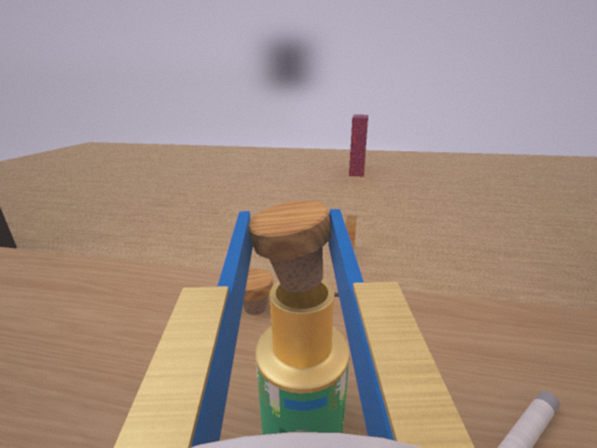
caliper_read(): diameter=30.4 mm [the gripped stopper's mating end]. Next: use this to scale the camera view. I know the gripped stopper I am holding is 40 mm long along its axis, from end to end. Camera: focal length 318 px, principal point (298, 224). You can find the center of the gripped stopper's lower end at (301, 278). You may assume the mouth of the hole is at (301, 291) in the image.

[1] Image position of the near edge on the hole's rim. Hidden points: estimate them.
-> (302, 309)
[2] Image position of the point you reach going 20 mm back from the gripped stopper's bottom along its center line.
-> (294, 248)
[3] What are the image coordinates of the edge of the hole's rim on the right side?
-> (328, 291)
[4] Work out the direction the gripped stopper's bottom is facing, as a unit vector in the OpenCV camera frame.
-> [0.19, 0.90, 0.40]
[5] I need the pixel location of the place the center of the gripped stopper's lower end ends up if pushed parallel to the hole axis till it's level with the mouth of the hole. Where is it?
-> (301, 291)
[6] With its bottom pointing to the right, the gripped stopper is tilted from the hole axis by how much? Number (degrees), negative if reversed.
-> 10.6
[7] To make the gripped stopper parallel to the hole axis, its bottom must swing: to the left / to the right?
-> Left
